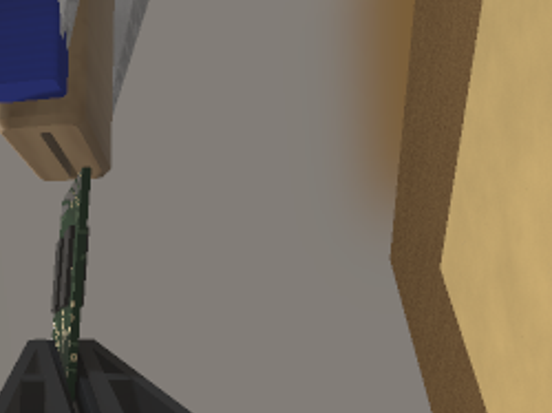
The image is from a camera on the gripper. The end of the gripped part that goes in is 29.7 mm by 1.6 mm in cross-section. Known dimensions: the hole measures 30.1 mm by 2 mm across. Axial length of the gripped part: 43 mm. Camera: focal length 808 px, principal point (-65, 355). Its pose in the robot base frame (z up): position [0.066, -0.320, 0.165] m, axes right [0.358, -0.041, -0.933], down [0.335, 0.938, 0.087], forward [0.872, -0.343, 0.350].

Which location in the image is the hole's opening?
(61, 157)
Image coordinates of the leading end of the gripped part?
(75, 185)
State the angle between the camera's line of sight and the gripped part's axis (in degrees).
77°
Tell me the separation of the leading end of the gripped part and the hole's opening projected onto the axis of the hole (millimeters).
2.1 mm
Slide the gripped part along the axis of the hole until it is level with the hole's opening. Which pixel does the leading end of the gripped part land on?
(75, 175)
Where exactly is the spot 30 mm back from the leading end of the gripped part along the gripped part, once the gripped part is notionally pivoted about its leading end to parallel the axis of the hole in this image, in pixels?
(72, 336)
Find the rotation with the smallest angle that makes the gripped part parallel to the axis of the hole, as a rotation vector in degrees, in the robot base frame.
[-3, 1, 0]
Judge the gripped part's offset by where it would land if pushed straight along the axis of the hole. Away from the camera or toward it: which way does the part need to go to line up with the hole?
toward
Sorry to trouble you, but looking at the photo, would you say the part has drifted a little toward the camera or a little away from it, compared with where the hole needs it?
away
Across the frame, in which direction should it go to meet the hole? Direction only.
left
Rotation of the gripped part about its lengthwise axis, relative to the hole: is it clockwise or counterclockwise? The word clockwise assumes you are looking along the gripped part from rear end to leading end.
clockwise
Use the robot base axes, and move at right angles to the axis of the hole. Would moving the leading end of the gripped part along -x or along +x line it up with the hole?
-x
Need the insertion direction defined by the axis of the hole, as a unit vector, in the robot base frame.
[-0.30, -0.95, -0.10]
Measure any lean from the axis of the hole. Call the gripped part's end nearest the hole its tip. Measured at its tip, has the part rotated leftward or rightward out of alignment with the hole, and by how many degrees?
Rightward, 3°
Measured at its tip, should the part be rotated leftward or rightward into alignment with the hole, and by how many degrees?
Leftward, 3°
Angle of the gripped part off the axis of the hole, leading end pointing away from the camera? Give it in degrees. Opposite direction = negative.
0
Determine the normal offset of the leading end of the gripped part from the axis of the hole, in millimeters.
13.3 mm
